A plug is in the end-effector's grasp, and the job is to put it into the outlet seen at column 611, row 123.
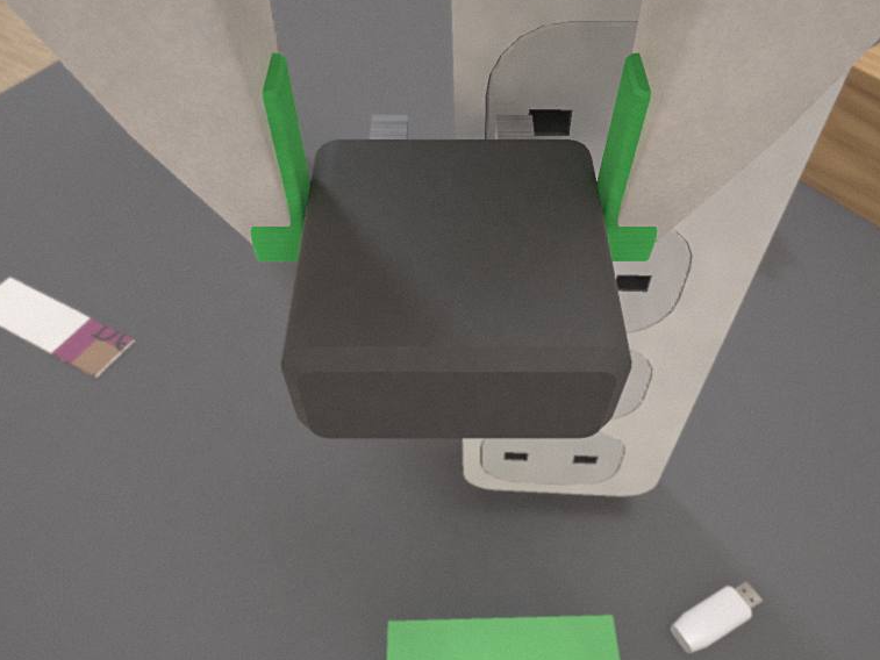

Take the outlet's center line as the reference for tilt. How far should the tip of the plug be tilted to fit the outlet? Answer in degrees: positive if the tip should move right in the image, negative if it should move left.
+4°
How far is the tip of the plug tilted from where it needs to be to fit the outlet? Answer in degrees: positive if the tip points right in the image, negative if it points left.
-4°
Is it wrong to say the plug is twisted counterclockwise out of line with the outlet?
Yes
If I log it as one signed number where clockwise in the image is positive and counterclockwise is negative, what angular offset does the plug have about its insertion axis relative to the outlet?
2°
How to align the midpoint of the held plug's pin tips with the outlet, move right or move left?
right
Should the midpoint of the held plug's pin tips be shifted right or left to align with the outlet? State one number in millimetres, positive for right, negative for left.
28.4
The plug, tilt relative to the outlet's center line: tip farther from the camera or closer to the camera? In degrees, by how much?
1° closer
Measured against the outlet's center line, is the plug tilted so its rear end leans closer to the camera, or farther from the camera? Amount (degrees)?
1° farther
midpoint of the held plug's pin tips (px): (451, 123)
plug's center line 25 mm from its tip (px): (453, 219)
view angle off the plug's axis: 35°
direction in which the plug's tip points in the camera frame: [0.00, -0.82, 0.57]
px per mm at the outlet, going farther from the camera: 5.0
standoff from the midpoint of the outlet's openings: 1.2 mm
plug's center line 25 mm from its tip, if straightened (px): (441, 216)
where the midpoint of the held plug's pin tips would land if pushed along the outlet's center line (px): (452, 119)
